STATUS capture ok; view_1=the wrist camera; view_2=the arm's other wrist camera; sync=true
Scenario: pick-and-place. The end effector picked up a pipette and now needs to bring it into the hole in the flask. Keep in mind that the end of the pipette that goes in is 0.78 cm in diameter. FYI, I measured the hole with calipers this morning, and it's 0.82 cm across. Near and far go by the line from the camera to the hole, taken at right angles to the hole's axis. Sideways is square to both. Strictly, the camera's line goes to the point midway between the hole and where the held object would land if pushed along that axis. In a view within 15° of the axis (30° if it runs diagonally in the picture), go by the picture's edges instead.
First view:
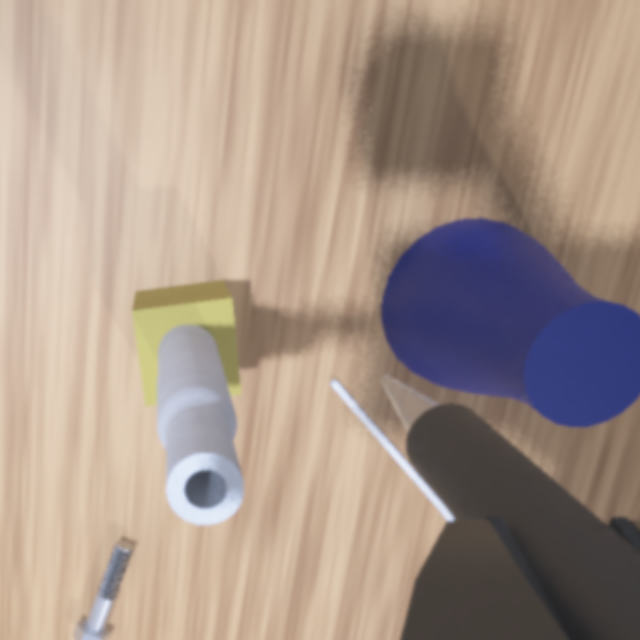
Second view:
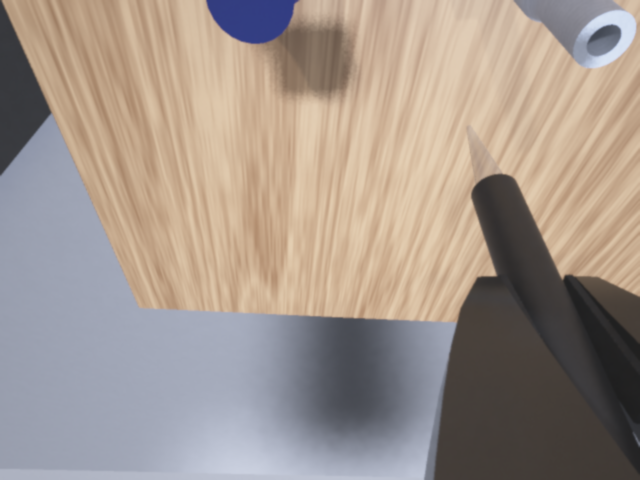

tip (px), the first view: [384, 378]
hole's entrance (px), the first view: [205, 489]
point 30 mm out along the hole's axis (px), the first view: [215, 567]
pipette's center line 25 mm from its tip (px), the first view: [434, 430]
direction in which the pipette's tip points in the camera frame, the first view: [-0.02, -0.38, 0.93]
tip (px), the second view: [468, 127]
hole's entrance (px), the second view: [603, 40]
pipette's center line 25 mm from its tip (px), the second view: [489, 181]
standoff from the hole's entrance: 4.6 mm
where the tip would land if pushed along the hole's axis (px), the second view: [465, 118]
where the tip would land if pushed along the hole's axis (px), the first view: [378, 371]

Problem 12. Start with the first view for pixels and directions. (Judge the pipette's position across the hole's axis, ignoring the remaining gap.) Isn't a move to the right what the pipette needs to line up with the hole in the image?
No

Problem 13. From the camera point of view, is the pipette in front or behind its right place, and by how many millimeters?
In front, 7.2 mm

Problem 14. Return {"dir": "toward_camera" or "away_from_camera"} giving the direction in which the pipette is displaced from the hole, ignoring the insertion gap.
{"dir": "toward_camera"}

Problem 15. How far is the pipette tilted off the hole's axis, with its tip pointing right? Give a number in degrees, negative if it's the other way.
0

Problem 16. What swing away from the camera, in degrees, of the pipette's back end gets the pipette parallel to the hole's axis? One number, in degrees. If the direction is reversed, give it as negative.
-2

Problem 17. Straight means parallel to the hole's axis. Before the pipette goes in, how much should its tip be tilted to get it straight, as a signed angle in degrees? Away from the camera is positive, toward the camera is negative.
+2°
